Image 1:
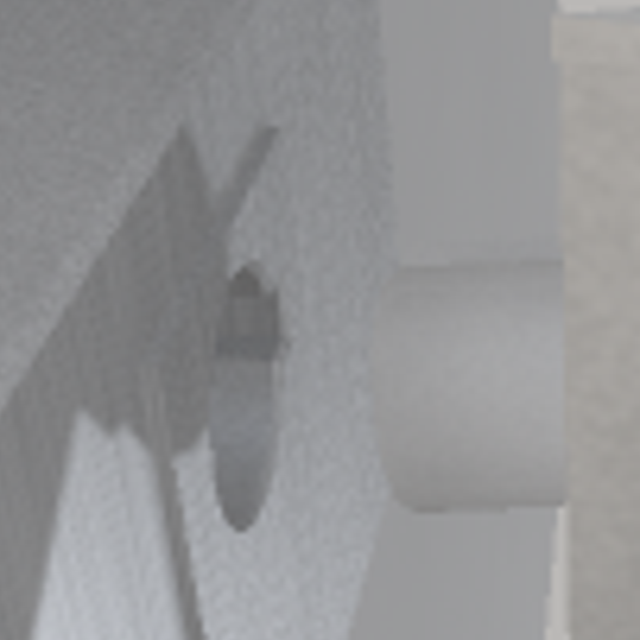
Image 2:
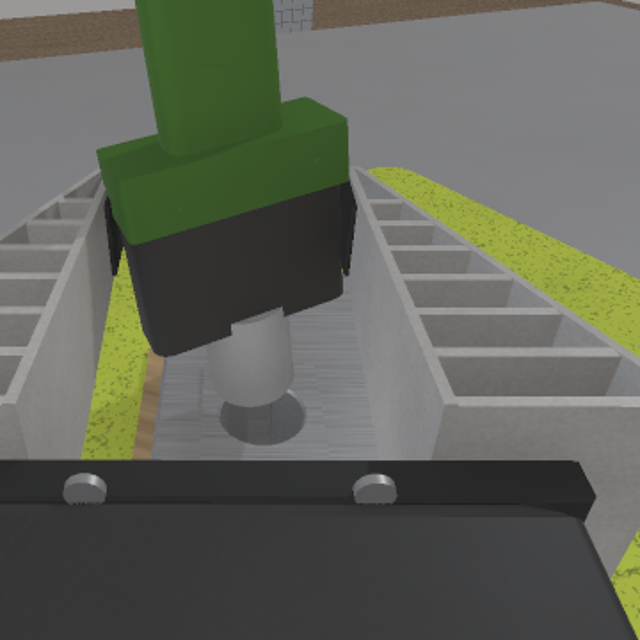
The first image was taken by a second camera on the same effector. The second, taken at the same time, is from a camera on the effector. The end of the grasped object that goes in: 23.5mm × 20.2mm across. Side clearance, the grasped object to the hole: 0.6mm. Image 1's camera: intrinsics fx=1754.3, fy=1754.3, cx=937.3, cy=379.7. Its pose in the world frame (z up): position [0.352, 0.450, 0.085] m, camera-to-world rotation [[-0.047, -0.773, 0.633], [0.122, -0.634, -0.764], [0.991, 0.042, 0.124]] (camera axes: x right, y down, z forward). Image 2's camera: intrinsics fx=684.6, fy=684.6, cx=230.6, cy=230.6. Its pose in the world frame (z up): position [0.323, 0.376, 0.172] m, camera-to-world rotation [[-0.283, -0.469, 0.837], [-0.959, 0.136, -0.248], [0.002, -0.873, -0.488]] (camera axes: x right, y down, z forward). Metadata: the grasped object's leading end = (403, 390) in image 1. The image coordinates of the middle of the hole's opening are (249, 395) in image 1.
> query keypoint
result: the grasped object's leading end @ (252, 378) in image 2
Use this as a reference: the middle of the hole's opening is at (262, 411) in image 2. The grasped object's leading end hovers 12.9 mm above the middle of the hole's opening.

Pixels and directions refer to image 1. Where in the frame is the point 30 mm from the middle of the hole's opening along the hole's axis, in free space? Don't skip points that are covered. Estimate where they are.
(616, 410)
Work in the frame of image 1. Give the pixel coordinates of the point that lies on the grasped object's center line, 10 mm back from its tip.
(526, 384)
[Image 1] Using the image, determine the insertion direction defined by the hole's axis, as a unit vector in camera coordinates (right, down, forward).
[-0.99, -0.04, -0.12]
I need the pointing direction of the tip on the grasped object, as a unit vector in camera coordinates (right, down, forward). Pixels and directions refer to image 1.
[-1.00, 0.05, -0.06]
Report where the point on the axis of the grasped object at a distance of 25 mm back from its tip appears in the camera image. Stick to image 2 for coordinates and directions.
(242, 295)
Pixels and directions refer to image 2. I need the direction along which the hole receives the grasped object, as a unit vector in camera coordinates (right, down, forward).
[0.00, 0.87, 0.49]
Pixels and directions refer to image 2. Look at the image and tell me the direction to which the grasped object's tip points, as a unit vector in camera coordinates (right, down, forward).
[0.11, 0.87, 0.49]
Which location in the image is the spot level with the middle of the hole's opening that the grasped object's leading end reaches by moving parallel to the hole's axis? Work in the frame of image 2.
(251, 417)
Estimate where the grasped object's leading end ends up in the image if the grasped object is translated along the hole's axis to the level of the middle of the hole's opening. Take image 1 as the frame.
(239, 383)
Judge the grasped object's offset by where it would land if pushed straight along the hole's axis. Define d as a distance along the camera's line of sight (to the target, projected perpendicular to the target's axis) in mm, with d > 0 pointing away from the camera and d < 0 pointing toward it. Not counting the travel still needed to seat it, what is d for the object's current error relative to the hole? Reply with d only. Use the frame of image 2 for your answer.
-2.2
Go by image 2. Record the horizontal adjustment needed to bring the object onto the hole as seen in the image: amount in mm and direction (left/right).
2.5 mm right
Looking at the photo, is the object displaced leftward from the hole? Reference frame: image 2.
Yes
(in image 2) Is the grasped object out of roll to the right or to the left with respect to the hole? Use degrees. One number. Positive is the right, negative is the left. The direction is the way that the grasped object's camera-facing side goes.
23
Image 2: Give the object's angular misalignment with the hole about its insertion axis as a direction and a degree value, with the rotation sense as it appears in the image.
anticlockwise 23 deg
